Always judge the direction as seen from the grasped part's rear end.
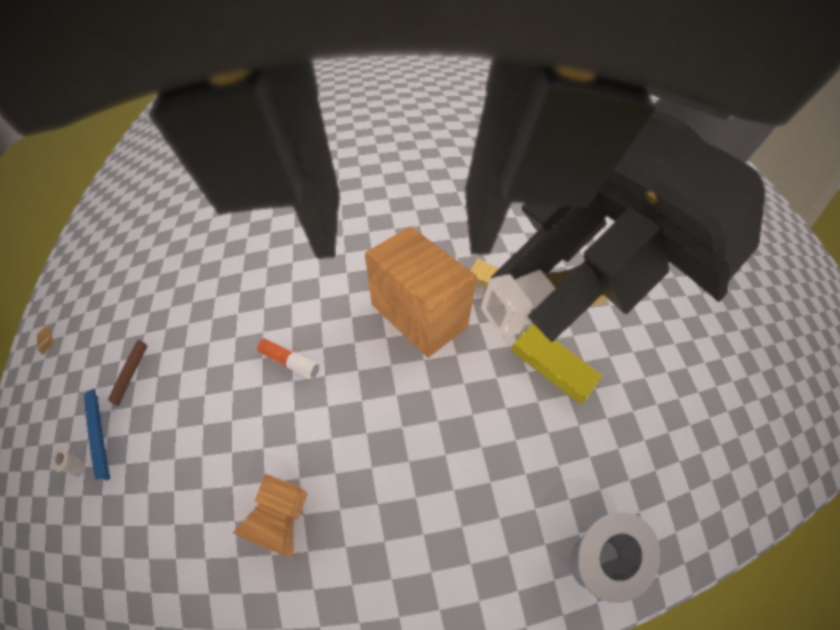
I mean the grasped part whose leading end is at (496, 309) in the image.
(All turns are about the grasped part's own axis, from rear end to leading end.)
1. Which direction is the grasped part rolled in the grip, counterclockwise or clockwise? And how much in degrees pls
10° counterclockwise
